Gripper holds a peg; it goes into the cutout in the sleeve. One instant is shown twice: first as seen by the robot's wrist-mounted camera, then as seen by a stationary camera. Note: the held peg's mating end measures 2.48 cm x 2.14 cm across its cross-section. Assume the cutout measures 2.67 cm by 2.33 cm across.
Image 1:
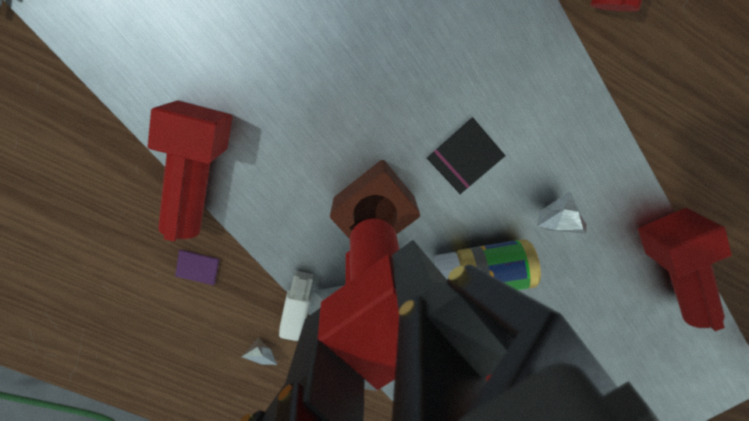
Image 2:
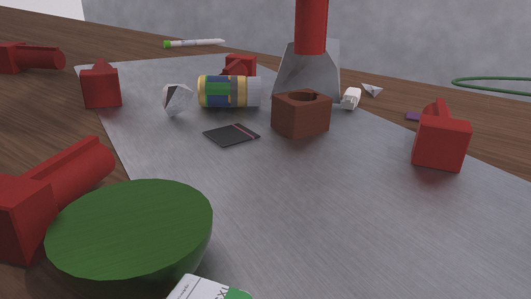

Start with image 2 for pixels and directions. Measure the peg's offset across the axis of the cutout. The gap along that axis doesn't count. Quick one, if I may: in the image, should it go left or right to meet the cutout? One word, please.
left
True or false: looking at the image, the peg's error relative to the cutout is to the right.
True
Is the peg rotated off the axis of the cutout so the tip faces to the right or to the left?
right
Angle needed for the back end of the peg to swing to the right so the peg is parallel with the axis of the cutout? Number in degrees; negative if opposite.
+2
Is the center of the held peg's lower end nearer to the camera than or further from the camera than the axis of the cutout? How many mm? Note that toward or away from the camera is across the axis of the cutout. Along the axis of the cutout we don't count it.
2 mm nearer
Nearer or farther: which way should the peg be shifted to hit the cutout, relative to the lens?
Farther
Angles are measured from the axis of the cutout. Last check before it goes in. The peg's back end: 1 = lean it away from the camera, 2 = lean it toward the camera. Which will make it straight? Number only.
2
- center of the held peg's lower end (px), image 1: [373, 239]
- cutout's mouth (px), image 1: [375, 215]
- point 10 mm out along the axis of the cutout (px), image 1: [375, 223]
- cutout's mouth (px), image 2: [302, 96]
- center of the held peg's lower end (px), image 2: [308, 53]
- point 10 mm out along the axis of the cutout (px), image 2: [303, 83]
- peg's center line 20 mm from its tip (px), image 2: [309, 24]
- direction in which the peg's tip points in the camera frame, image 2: [-0.01, 0.93, 0.37]
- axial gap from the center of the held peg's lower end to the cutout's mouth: 33 mm
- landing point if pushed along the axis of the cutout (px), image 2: [304, 97]
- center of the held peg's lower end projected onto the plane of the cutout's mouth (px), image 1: [372, 213]
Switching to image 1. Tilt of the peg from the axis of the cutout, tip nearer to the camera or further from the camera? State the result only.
nearer
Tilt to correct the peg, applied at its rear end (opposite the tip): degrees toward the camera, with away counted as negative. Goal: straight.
5°
